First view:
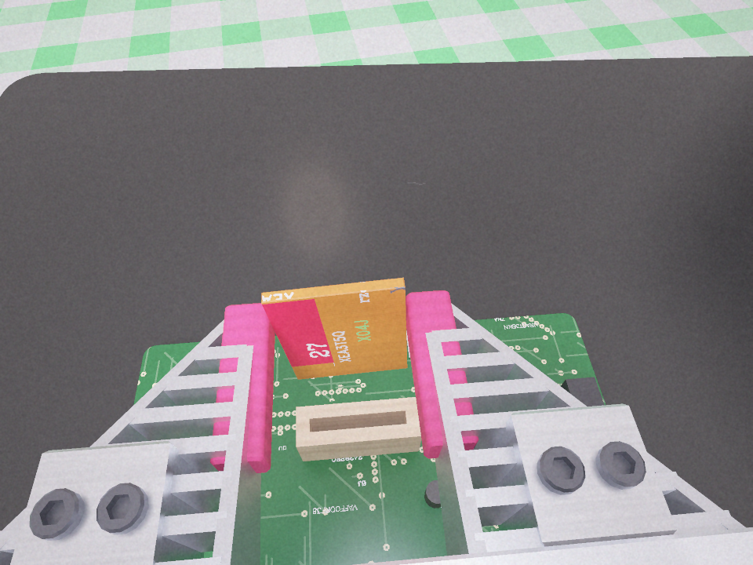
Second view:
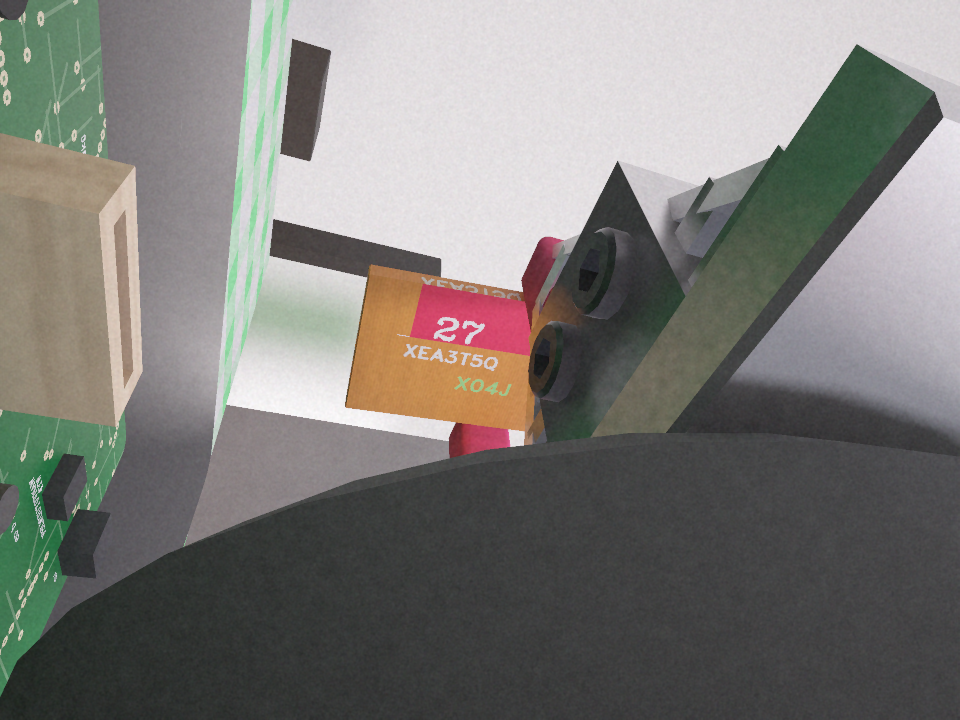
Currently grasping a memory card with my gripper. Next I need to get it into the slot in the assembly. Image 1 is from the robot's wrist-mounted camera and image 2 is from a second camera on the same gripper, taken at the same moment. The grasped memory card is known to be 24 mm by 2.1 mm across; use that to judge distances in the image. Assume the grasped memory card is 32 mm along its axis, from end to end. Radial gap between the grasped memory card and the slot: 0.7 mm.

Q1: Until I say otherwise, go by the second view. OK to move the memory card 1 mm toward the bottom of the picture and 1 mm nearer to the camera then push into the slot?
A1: Not yet. Tilt the memory card's rear end 2 degrees toward the bottom of the picture, pivoting on its leading end. Then make that move, and guide it straight in.
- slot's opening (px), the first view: (358,421)
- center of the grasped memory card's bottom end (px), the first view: (352,369)
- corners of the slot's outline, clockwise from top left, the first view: (309,418), (405,410), (406,423), (309,432)
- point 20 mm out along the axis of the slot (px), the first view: (354,392)
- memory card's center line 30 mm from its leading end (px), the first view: (334,296)
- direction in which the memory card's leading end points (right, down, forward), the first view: [0.07, 0.56, 0.83]
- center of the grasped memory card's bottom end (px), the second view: (355,341)
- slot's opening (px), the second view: (124,307)
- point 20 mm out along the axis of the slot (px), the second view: (292,339)
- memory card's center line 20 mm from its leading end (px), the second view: (498,363)
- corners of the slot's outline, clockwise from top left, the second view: (125,209), (133,370), (124,389), (113,225)
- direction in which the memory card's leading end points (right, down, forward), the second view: [-0.97, -0.15, -0.21]
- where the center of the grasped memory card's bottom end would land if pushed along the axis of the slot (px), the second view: (130,297)
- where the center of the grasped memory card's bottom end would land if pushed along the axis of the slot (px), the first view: (357,414)
